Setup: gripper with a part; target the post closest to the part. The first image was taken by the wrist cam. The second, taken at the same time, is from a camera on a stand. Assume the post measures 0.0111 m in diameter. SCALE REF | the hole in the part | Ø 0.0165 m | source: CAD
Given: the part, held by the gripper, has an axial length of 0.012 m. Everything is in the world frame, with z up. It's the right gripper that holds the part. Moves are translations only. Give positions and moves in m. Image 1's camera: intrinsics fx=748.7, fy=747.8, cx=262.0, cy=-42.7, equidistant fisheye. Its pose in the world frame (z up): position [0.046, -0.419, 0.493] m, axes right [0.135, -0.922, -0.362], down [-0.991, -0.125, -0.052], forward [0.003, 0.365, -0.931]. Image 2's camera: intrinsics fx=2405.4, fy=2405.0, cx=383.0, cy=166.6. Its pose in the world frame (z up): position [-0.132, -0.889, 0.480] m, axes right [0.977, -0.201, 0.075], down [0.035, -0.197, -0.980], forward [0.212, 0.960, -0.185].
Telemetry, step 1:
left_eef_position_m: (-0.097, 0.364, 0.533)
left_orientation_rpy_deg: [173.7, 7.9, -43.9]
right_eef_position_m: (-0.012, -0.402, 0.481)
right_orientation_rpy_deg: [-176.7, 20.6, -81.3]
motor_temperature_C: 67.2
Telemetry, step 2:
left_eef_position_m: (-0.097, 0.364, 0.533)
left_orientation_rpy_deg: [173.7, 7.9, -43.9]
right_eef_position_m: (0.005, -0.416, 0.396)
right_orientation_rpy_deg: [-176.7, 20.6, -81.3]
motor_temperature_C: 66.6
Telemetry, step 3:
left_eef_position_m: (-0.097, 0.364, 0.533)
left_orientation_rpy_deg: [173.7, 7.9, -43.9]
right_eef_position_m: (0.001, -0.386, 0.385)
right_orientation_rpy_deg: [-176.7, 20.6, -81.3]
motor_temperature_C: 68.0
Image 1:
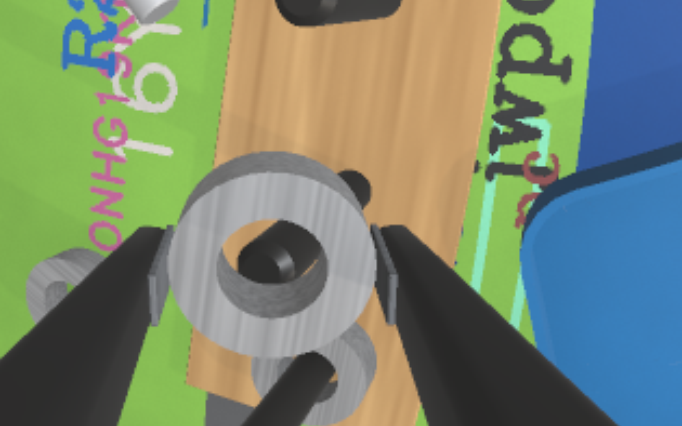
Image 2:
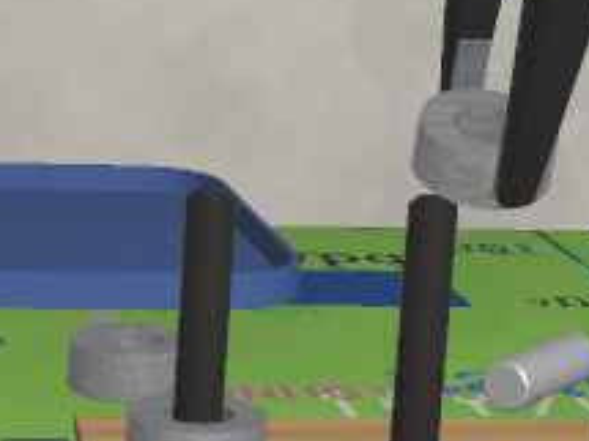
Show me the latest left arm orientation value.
[173.7, 7.9, -43.9]
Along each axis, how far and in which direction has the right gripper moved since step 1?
(0.013, 0.016, -0.096)
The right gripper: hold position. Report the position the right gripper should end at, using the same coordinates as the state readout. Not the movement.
(0.001, -0.386, 0.385)
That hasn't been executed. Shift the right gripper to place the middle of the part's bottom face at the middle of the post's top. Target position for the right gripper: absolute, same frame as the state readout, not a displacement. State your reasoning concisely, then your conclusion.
Now at (0.001, -0.386, 0.385)
Move by (-0.009, 0.003, -0.006)
x: 0.001 - 0.009 = -0.008
y: -0.386 + 0.003 = -0.383
z: 0.385 - 0.006 = 0.379
Answer: (-0.008, -0.383, 0.379)
